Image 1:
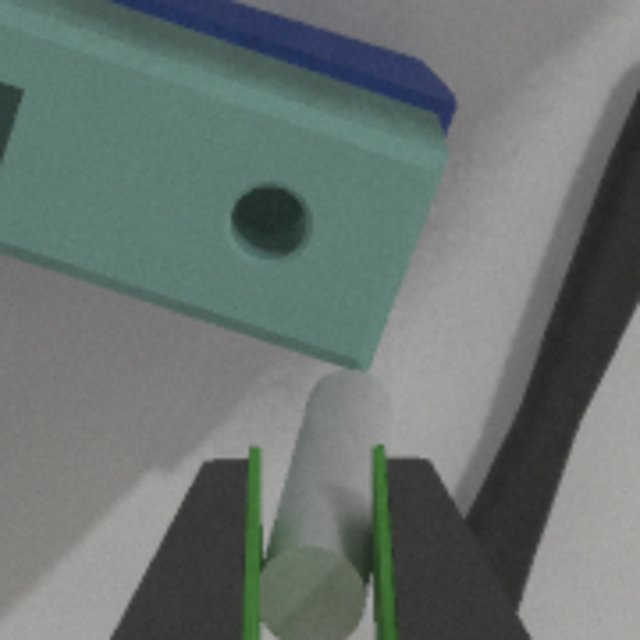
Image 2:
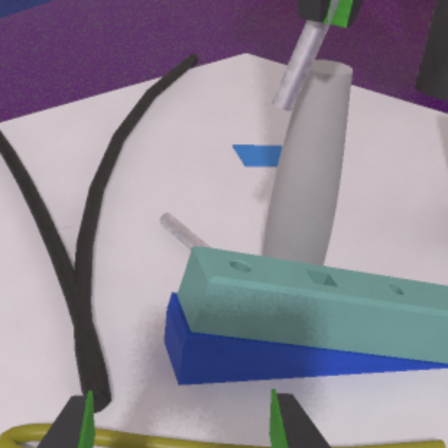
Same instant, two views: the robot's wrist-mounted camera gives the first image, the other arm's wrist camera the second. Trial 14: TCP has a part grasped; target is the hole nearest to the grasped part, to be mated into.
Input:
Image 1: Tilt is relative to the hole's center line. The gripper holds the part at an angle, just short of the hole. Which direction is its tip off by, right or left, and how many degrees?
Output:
Right, 5 degrees

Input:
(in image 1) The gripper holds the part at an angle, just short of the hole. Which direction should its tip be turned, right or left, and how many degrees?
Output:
Left, 5 degrees

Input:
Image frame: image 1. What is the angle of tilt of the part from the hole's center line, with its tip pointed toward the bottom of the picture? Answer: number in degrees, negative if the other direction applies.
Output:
1

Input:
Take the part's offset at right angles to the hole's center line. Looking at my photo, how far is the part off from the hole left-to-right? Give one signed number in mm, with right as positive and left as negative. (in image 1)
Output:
+6.1 mm

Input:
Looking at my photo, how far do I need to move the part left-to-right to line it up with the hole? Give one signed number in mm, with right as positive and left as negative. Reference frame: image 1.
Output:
-6.1 mm
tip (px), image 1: (349, 412)
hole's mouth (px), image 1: (268, 224)
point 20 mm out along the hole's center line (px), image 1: (265, 286)
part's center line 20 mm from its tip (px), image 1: (327, 516)
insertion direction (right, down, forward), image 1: [0.01, -0.28, 0.96]
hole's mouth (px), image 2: (240, 265)
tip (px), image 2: (281, 106)
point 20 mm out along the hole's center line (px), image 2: (262, 207)
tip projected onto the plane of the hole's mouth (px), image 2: (225, 266)
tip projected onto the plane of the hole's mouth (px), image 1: (337, 226)
